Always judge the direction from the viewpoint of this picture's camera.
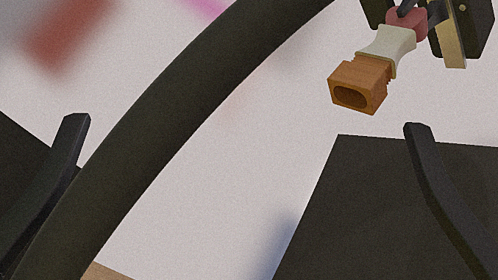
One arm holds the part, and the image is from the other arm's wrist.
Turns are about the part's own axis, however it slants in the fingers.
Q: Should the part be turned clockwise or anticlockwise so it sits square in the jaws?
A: Anticlockwise
